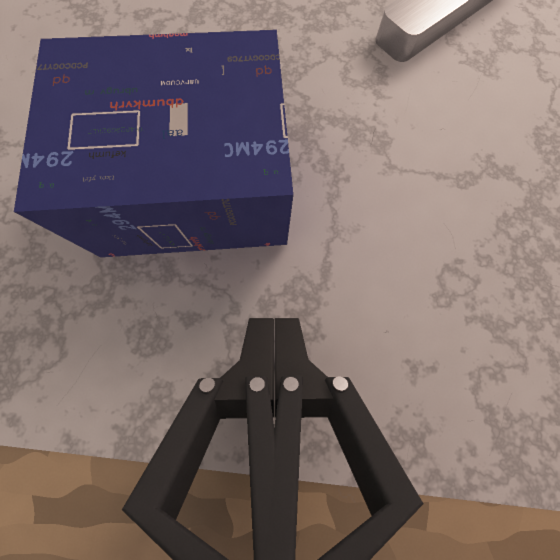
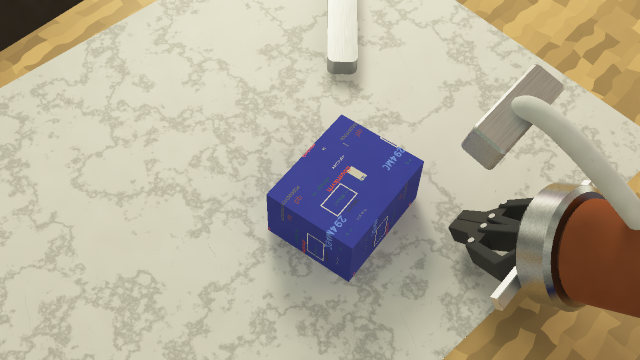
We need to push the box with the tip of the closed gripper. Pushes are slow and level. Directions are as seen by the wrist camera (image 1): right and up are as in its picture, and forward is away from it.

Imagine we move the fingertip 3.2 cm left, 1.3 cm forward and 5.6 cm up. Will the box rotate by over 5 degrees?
No

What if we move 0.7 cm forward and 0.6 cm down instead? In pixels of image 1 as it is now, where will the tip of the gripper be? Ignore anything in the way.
[274, 340]

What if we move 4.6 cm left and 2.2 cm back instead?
[132, 340]

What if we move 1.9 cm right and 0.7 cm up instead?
[321, 311]

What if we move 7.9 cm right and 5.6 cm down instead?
[470, 466]
